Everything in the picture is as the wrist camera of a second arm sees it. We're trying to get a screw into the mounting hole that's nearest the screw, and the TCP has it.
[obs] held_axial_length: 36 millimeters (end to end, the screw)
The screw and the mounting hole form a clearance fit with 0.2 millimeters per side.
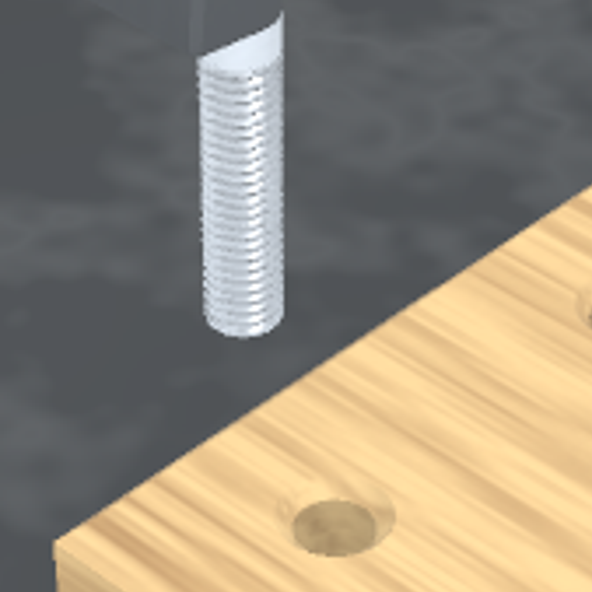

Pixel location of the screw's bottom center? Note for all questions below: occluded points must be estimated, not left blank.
x=244, y=314
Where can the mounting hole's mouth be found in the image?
x=334, y=514
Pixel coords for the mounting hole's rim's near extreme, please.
x=335, y=544
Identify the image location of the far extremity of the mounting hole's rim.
x=334, y=486
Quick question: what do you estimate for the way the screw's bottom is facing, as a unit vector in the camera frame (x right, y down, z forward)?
[0.01, 0.71, 0.71]
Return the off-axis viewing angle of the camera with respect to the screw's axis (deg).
51.8°
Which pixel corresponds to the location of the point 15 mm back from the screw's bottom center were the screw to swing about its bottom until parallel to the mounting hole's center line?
x=240, y=111
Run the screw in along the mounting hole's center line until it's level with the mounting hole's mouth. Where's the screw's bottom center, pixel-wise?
x=246, y=457
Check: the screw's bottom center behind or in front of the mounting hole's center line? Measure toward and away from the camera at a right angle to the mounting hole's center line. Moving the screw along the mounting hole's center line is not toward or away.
Behind
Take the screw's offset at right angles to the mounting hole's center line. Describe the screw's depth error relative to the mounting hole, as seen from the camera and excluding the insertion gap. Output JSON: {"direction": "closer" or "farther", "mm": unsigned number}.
{"direction": "farther", "mm": 5.6}
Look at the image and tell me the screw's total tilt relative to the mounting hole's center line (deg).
0.0°
